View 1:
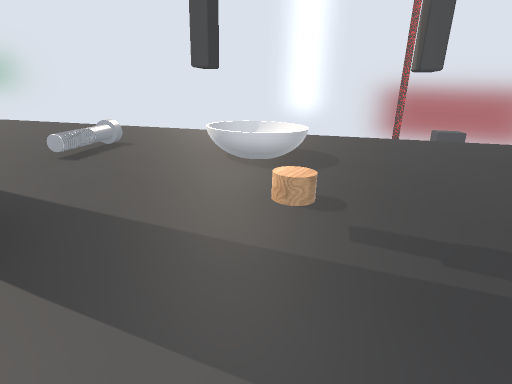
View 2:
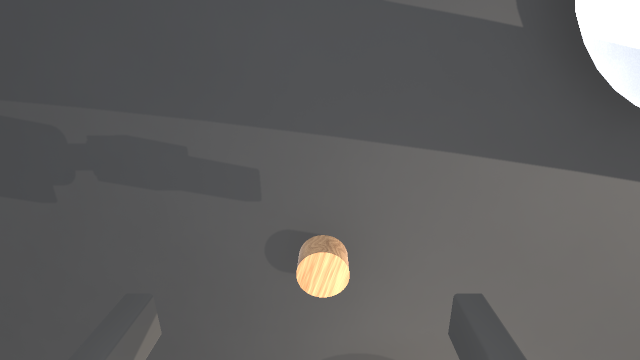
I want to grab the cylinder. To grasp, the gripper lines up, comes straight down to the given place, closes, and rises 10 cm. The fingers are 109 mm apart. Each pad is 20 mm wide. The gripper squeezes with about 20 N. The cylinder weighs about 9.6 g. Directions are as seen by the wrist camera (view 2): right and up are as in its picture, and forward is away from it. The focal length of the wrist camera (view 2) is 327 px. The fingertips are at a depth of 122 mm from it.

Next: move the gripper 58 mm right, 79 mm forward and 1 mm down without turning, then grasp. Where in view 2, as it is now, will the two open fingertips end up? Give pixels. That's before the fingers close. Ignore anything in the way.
(314, 263) and (492, 263)

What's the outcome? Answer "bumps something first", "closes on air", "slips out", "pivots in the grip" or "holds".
bumps something first

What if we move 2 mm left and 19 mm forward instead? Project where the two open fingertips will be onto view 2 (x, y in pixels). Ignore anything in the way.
(176, 295) and (427, 295)

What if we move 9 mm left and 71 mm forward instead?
(202, 264) and (386, 264)

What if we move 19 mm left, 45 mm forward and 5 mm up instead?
(165, 268) and (377, 267)

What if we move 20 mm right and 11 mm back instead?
(201, 327) and (524, 327)
